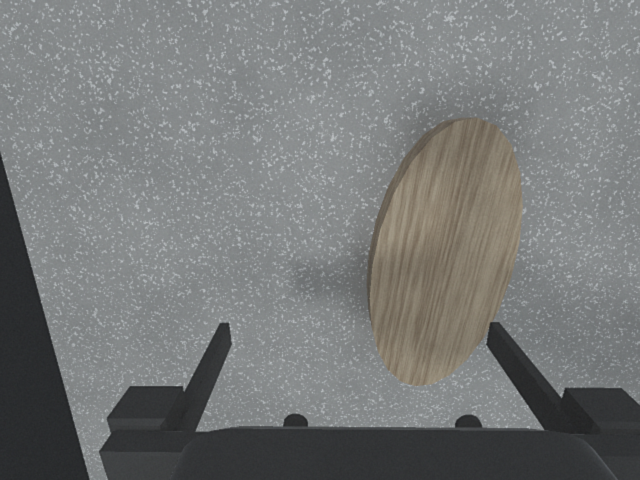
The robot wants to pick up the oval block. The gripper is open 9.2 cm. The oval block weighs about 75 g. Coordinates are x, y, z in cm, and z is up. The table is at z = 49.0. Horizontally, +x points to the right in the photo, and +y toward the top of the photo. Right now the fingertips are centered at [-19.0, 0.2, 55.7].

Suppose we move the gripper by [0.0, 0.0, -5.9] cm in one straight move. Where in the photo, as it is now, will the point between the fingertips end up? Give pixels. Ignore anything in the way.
[348, 265]

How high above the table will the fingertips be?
0.7 cm

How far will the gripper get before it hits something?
About 5.0 cm

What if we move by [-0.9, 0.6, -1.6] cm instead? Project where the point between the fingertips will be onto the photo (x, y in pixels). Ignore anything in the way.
[331, 295]

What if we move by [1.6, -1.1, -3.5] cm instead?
[384, 307]

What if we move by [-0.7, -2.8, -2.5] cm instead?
[334, 352]
